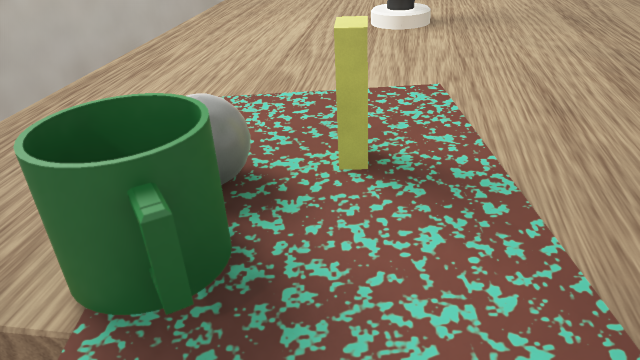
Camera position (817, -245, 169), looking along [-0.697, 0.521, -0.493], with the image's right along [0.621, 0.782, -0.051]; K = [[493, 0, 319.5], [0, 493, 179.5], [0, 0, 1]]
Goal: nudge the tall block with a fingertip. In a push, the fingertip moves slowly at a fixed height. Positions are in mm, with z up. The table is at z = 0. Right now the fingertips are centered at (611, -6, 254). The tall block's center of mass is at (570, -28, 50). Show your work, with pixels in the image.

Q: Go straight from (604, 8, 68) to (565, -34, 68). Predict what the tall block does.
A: Center of mass: (352, 95)
Path: (425, 67) to (340, 70)
The push is 68 mm up, and the edge of the base is 10 mm past the center of mass.
Tipping takes table friction over about 0.1, and most tables have more.
Answer: It starts to tip over.
